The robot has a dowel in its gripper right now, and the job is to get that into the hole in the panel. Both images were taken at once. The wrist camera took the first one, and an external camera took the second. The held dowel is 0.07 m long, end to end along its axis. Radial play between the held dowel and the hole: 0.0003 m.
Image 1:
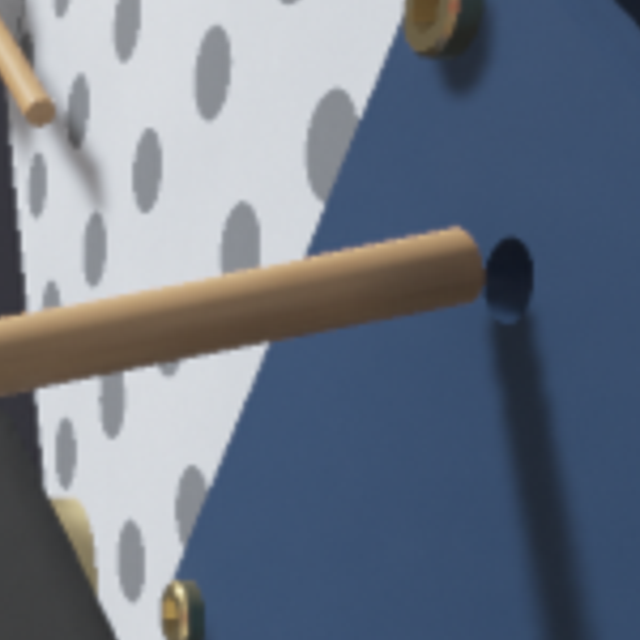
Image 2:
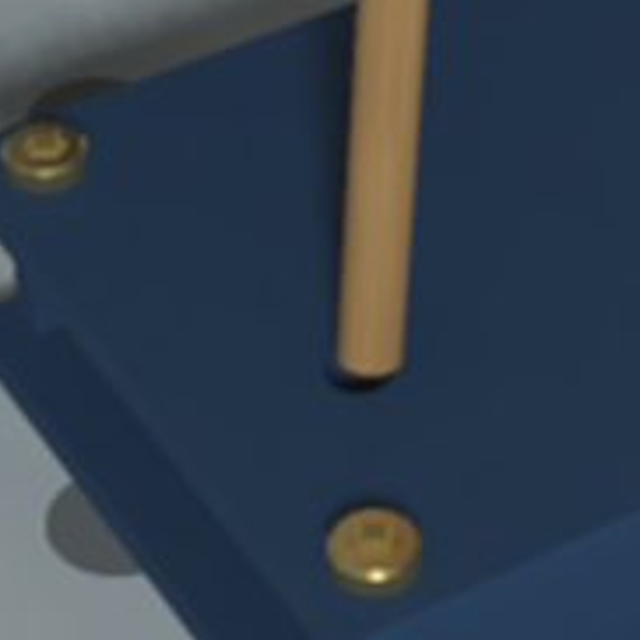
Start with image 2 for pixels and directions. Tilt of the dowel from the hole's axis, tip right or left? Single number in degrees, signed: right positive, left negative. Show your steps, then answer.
Tip at (369, 357)
20 mm back along its center line: (386, 104)
If it were straight, that would be at (367, 137)
The difference has a component of 19.2 px right
At about 15.07 px/mm, that's 19.2 / 15.07 = 1.3 mm
Its rear end leans asin(1.3 / 20) = 4° that way, so its tip points left
Answer: -4
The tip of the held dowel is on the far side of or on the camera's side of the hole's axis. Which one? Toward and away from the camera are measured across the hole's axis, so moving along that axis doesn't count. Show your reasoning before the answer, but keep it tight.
Image 2: tip at (369, 357), hole at (358, 368)
Image 1: tip at (461, 266), hole at (508, 280)
Let g be the gap along the axis, d the offset away from image 2's camera, and s the offset to the right in image 2
s ≈ 0.8 mm
In image 2 it looks 0.8 mm out along the axis: 0.72 g + 0.69 d = 0.8
In image 1 it looks 2.5 mm out along the axis: 0.86 g - 0.17 d + 0.47 s = 2.5
Solving: g = 2.2 mm, d = -1.2 mm
Answer: Camera's side
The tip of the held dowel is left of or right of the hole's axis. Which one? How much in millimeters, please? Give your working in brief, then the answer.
Tip at (369, 357), hole at (358, 368)
Gap along the axis ≈ 2.2 mm
Pushed straight in, it lands at (369, 379)
Its miss has a component of 10.8 px right
Scale that way ≈ 14.19 px/mm
Offset = 10.8 / 14.19 = 0.8 mm
Answer: Right, 0.8 mm
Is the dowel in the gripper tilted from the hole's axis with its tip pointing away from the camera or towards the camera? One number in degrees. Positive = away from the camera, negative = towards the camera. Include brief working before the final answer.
If it were straight, the dowel would be seen about 47° from end-on
It's seen about 58° from end-on
Its rear end leans 58 - 47 = 11° away from the camera, so its tip points towards the camera
Answer: -11
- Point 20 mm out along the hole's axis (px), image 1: (169, 276)
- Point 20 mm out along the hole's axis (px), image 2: (356, 151)
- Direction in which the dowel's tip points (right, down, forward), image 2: [-0.09, 0.86, 0.50]
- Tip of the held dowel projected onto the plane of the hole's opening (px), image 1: (498, 266)
